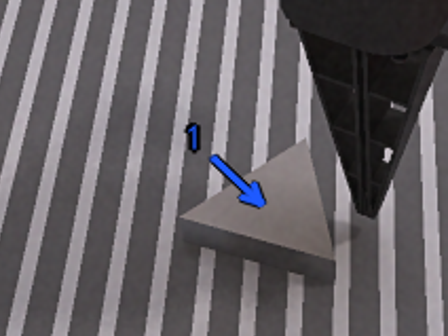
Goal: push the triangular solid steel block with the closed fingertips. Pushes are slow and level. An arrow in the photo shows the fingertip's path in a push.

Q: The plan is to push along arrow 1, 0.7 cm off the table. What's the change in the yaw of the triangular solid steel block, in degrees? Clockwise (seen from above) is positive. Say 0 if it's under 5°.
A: 0
